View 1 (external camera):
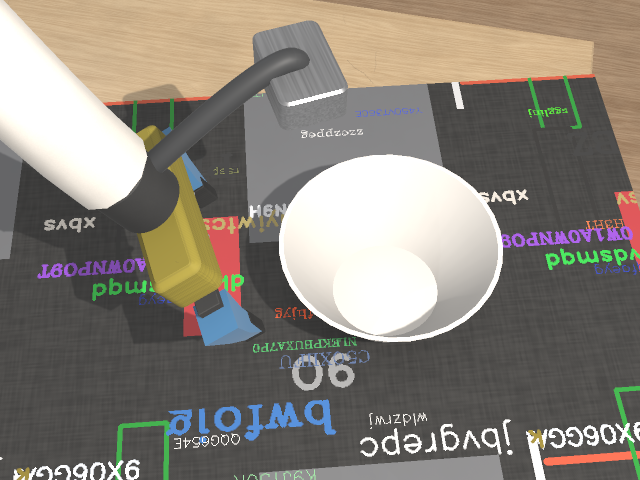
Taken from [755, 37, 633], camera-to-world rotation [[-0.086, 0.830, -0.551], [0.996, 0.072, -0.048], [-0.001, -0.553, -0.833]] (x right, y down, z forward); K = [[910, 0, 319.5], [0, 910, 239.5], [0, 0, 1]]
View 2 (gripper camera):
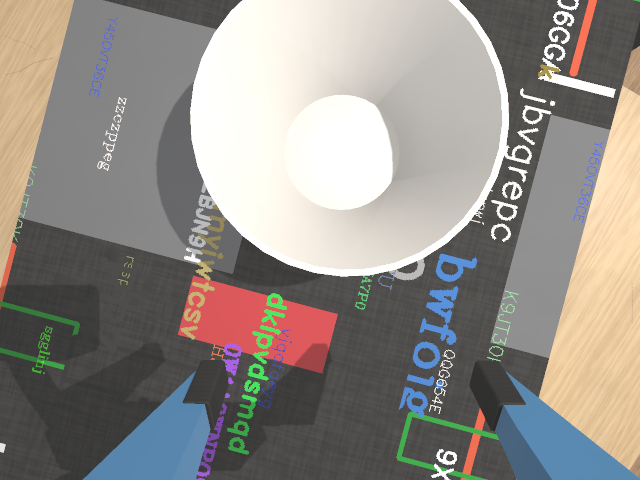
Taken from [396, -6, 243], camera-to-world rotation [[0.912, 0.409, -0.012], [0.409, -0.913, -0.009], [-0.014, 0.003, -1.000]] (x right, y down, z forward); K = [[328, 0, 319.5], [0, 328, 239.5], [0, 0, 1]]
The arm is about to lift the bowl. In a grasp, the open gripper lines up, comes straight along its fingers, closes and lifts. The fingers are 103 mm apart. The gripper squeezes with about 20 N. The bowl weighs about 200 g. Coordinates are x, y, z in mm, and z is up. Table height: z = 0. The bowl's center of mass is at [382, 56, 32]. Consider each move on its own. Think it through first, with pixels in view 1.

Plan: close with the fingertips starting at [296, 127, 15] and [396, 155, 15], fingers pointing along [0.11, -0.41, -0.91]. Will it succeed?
Open fingertips: [475, 201] and [511, 306]
Their height above the table: 15 mm
Way in: clear.
Between the pads: nothing. They close 26 mm to the side of it.
Answer: No.

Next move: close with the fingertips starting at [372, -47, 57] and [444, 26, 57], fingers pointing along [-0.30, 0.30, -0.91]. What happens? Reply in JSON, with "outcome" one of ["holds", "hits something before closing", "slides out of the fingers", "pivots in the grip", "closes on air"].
Open fingertips: [254, 232] and [342, 323]
Their height above the table: 57 mm
Way in: a finger hits the bowl at [329, 324].
Answer: {"outcome": "hits something before closing"}
